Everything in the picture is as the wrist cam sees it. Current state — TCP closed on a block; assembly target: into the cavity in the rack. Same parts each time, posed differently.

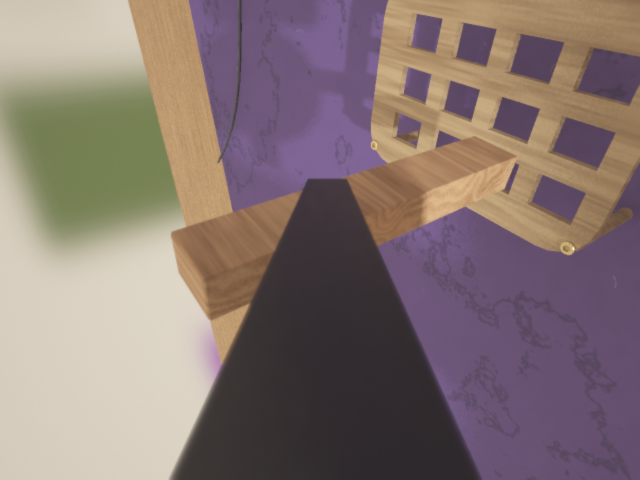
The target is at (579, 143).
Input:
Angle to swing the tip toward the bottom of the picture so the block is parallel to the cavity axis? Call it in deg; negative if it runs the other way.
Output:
2
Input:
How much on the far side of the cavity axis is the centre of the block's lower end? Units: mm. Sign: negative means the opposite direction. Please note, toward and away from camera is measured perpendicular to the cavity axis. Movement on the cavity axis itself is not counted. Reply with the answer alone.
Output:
9.9

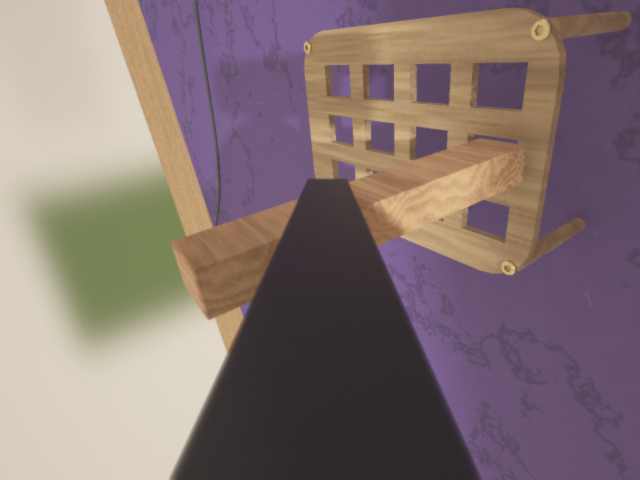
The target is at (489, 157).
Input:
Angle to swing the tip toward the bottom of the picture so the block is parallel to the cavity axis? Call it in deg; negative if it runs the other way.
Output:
0
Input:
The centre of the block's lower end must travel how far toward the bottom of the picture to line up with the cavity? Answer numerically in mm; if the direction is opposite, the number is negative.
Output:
-1.8
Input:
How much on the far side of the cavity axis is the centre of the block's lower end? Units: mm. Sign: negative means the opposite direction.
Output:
-4.4

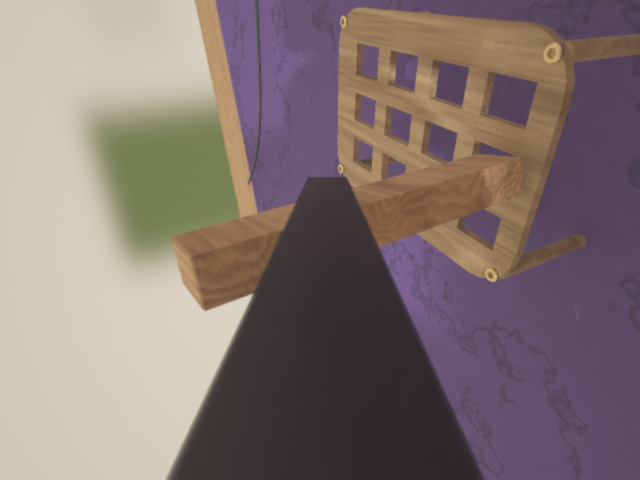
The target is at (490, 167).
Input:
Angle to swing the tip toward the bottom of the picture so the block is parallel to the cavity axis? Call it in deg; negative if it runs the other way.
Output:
2
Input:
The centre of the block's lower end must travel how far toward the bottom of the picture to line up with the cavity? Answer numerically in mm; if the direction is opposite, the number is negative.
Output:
-2.4
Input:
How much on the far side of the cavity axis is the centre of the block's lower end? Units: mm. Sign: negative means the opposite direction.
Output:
-4.7

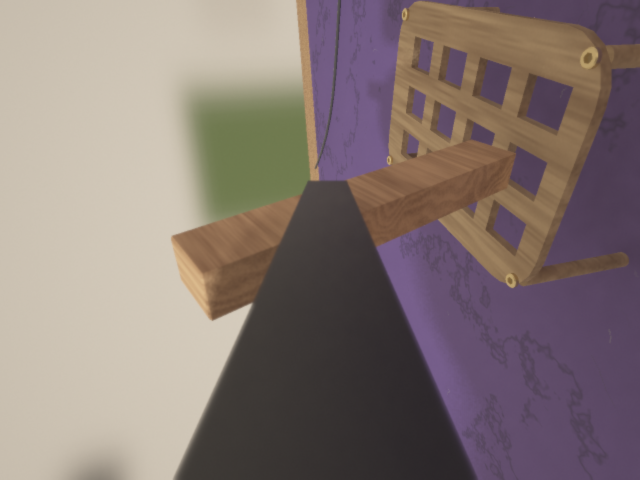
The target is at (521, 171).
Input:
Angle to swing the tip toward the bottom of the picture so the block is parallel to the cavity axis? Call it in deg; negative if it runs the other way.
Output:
9
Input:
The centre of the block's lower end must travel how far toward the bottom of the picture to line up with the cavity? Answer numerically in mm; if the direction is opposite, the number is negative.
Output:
3.3
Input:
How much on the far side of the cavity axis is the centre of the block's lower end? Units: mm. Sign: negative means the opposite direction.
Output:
1.6

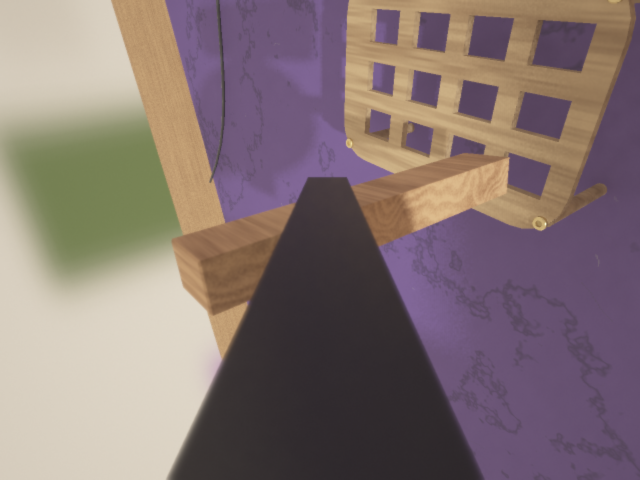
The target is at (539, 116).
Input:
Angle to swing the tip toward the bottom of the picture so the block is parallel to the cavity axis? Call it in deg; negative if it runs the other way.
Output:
-1
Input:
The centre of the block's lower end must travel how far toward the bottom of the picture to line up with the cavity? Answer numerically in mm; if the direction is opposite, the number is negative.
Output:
-10.5
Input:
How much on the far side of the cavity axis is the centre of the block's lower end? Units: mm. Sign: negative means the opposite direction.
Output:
7.1
